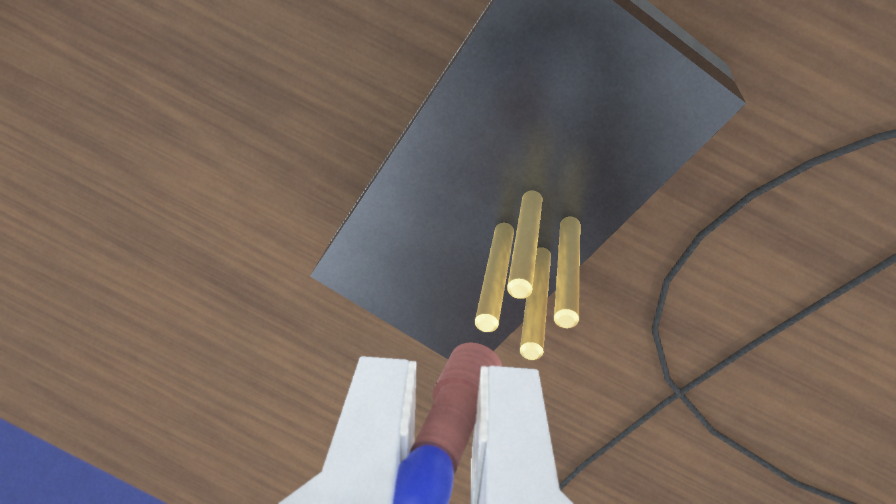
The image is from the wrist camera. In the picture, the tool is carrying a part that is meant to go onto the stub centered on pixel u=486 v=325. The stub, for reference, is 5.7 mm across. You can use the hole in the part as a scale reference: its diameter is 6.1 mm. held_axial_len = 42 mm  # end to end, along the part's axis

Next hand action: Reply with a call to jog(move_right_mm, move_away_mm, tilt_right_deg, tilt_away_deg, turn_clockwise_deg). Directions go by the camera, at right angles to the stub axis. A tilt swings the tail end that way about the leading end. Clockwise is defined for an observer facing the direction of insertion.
jog(0.4, 8.8, 8, 4, 0)
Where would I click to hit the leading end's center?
x=476, y=364
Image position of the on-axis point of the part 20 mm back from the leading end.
x=445, y=432
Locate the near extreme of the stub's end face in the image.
x=487, y=319
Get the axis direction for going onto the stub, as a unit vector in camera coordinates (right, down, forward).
[0.17, -0.55, 0.82]
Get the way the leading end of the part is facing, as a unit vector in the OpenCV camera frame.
[0.31, -0.46, 0.84]
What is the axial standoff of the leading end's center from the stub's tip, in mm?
22.4
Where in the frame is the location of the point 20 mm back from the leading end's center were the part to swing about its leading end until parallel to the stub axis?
x=460, y=442
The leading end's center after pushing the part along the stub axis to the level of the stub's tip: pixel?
x=489, y=296
